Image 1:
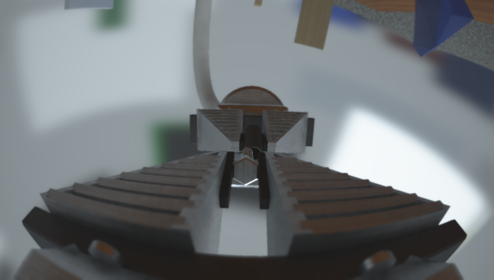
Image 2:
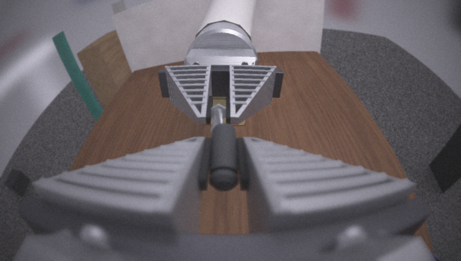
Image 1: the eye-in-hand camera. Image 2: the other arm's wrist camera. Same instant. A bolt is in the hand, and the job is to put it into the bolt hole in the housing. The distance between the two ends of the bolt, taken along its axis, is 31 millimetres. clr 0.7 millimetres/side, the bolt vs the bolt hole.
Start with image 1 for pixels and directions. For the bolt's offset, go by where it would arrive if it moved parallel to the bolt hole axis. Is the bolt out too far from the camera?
No
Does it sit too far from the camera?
No.
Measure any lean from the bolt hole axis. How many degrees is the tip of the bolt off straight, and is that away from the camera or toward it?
22°, away from the camera
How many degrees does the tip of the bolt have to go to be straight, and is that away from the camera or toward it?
22°, toward the camera
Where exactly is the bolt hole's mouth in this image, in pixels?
[253, 154]
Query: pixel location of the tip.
[247, 152]
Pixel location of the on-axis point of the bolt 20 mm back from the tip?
[246, 163]
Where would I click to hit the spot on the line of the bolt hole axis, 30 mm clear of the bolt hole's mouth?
[254, 202]
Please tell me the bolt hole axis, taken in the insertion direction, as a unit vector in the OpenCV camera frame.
[0.02, -0.48, 0.87]
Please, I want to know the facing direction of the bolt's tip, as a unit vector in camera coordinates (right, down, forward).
[0.02, -0.13, 0.99]
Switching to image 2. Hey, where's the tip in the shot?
[216, 132]
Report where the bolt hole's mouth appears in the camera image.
[224, 131]
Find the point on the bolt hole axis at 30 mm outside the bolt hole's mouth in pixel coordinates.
[224, 90]
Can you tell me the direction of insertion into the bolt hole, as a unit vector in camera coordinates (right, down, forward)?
[0.02, 0.68, -0.73]
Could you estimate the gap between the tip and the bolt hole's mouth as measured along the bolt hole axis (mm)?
1.0
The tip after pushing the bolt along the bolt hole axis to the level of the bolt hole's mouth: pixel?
[216, 133]
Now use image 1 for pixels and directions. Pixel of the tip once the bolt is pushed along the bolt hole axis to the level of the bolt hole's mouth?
[247, 151]
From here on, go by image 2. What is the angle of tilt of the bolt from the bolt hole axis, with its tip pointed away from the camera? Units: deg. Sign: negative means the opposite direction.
-22
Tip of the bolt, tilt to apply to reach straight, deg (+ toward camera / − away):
-22°
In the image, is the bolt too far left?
Yes
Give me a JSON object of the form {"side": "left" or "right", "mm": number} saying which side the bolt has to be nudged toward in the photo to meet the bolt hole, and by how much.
{"side": "right", "mm": 2.8}
